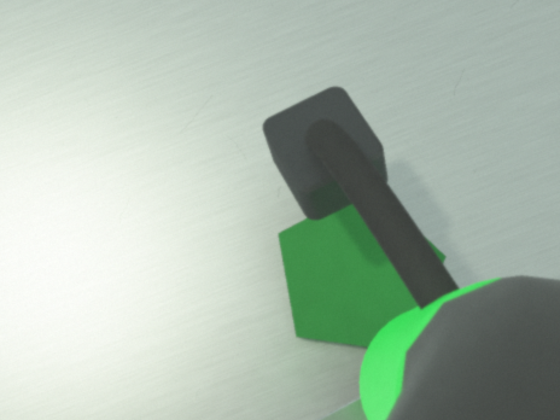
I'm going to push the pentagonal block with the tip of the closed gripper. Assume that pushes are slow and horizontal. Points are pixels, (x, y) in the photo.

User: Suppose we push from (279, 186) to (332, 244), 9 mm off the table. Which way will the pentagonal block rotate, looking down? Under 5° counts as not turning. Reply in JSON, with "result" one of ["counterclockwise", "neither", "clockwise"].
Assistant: {"result": "neither"}
